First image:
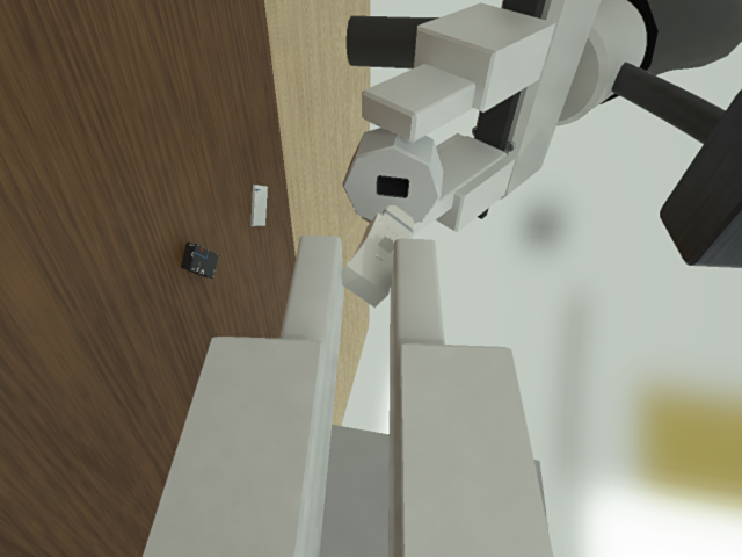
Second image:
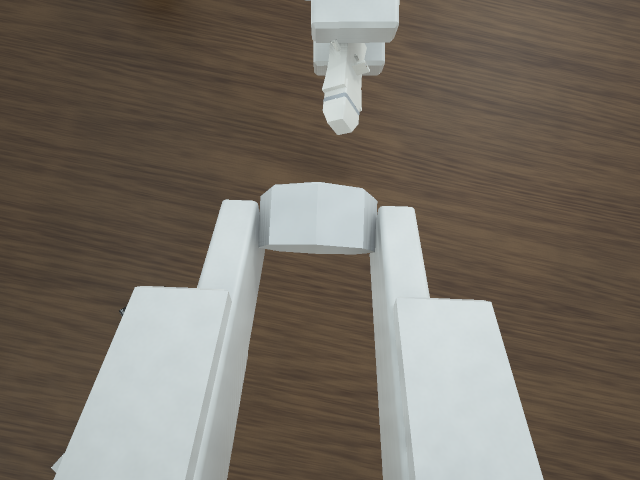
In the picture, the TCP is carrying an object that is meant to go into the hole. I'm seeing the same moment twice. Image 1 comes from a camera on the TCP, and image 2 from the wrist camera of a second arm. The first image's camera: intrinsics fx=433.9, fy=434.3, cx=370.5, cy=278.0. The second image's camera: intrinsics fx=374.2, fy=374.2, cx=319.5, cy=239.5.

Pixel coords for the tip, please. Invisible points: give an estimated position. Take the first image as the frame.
[399, 216]
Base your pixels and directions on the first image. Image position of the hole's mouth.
[392, 187]
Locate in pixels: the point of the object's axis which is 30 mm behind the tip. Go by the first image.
[364, 279]
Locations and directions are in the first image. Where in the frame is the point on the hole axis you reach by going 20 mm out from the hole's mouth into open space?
[384, 224]
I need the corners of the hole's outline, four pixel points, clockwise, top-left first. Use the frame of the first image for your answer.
[377, 176], [408, 179], [406, 197], [377, 194]
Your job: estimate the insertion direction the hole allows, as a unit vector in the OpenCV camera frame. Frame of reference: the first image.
[0.16, -0.72, 0.67]
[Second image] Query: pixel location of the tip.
[339, 127]
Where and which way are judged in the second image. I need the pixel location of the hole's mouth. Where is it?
[325, 195]
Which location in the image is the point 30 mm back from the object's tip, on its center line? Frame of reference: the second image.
[348, 43]
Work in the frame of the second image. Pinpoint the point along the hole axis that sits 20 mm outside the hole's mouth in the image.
[328, 130]
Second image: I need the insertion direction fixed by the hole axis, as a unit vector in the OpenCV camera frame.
[-0.04, 0.99, -0.10]
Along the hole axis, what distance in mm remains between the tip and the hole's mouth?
19.3 mm
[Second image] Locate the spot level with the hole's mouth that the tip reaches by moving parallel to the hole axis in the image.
[337, 192]
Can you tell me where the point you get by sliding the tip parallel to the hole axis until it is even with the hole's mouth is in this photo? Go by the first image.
[406, 180]
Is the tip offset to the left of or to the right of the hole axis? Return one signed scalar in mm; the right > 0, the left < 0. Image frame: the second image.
3.4
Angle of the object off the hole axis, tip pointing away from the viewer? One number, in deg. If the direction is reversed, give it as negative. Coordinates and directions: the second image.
-11
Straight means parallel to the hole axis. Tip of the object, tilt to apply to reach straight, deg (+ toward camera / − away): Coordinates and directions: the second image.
-11°
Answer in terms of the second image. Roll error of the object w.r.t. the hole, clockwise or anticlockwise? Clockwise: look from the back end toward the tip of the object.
clockwise
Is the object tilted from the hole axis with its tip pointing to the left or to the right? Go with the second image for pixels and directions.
left
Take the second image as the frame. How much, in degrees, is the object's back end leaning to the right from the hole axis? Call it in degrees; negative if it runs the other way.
3
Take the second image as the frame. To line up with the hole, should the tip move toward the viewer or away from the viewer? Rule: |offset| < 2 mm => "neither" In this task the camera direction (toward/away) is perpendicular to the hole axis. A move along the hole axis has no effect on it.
away
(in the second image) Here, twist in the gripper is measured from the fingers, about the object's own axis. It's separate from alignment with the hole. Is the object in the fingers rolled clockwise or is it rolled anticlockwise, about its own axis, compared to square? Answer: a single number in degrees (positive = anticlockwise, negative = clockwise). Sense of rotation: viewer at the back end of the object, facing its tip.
-30
